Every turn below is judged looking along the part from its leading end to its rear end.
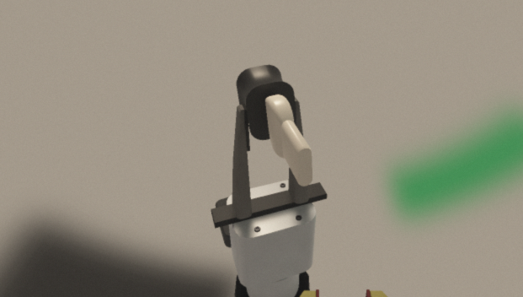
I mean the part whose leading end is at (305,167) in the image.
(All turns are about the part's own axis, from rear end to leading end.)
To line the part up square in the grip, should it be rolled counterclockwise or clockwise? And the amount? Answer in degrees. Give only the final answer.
4° clockwise
